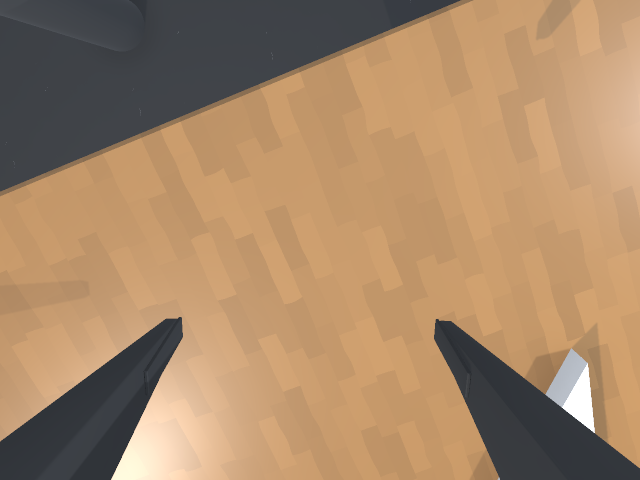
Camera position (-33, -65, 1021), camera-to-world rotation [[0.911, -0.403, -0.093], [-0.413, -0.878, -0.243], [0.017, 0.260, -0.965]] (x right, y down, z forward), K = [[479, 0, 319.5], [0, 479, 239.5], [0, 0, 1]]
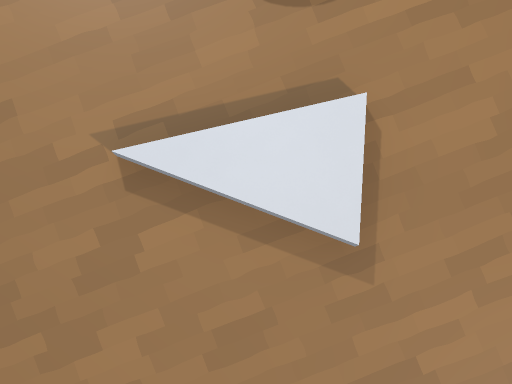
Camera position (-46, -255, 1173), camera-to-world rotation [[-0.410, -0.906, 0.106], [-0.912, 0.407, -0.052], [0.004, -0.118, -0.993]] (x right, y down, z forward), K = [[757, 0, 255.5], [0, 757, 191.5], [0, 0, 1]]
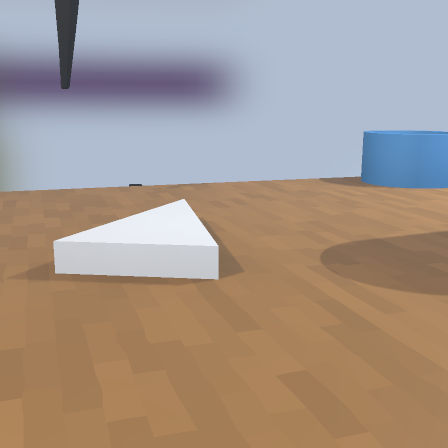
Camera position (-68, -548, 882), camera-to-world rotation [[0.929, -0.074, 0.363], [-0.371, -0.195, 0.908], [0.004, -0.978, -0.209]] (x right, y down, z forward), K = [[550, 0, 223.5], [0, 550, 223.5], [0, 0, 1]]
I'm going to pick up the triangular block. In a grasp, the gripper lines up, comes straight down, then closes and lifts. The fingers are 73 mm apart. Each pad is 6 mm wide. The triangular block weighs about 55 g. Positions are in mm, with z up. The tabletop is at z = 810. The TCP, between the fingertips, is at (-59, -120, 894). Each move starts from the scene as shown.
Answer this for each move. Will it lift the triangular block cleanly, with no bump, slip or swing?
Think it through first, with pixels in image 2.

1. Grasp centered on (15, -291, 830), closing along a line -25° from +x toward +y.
Open fingertips: (268, 206) and (271, 51)
Their height above the table: 20 mm
Way in: clear.
Between the pads: nothing. They close 5 mm short of it.
Answer: No

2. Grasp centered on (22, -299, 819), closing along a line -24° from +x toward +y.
Open fingertips: (279, 38) and (281, 189)
Their height above the table: 9 mm
Way in: a finger hits the triangular block at (275, 188).
Answer: No
